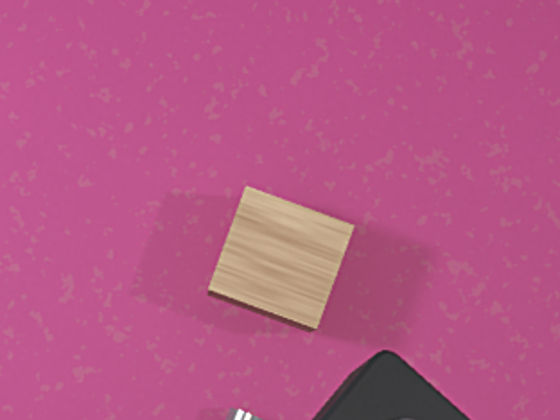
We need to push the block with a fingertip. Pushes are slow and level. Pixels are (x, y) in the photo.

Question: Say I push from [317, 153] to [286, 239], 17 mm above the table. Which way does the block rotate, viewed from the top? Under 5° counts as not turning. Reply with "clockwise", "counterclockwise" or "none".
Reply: none
